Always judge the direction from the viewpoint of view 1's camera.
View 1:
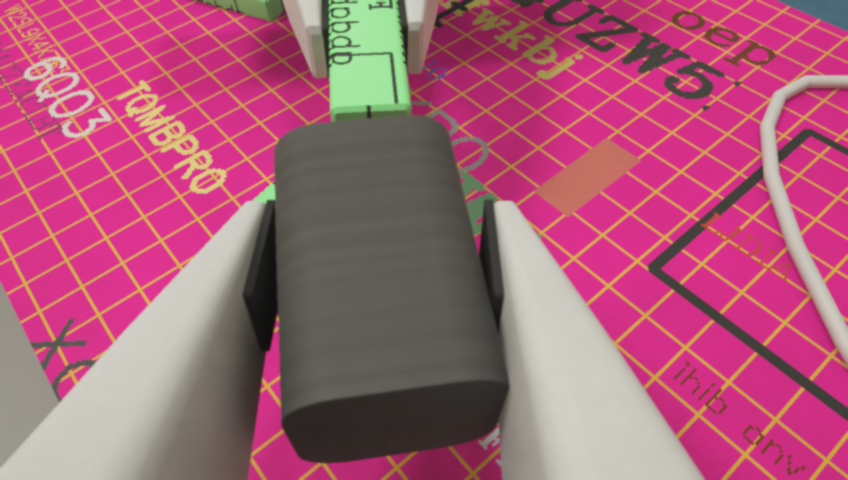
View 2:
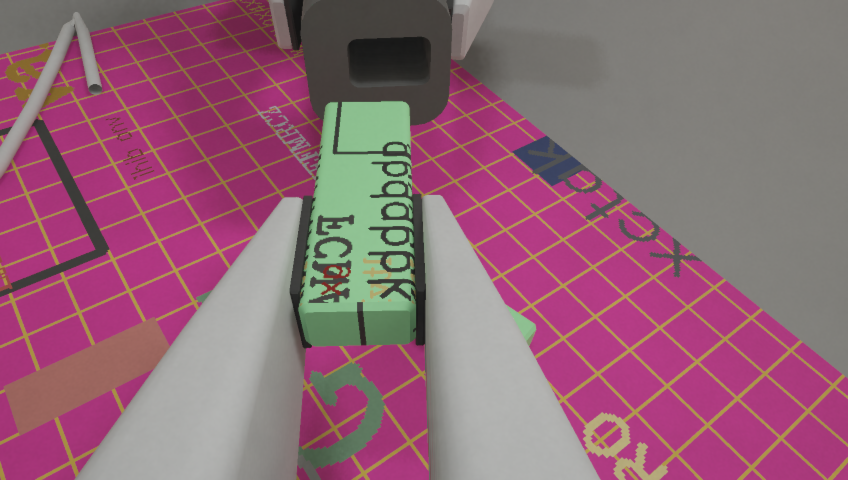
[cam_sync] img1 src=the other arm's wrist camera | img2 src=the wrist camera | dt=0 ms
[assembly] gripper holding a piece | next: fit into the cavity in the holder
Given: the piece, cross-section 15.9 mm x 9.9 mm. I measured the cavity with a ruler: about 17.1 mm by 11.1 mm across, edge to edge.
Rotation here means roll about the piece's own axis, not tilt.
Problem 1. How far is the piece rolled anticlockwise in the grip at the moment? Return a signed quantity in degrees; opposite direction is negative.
0
